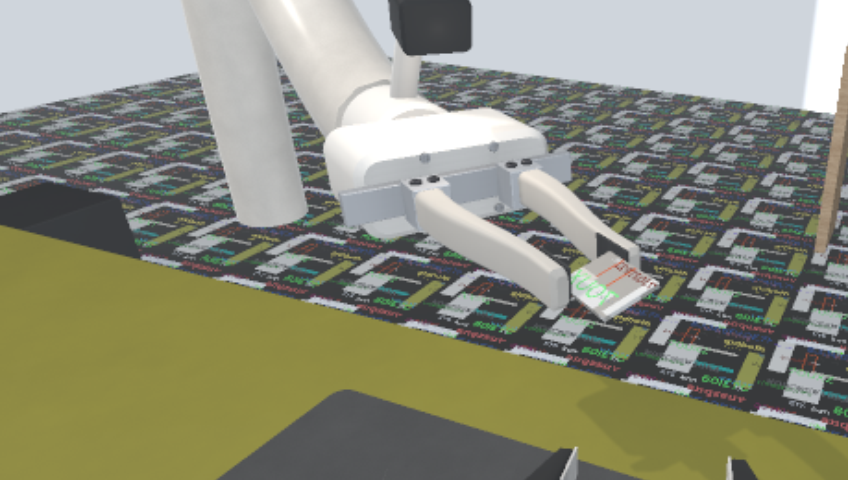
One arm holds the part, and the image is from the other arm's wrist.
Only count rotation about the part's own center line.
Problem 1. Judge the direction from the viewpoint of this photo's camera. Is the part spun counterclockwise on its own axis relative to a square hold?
yes
